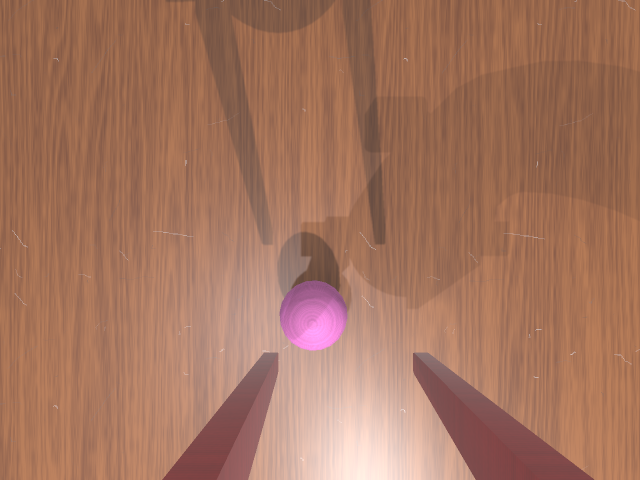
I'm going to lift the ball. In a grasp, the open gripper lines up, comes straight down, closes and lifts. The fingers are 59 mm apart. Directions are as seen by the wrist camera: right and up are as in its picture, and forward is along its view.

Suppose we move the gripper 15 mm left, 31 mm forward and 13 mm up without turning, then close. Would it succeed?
Yes

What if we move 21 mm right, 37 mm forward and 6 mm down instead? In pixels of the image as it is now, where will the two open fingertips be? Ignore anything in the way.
(324, 345) and (429, 345)

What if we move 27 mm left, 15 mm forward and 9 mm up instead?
(228, 330) and (348, 330)

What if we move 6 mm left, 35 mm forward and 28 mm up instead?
(276, 285) and (381, 285)
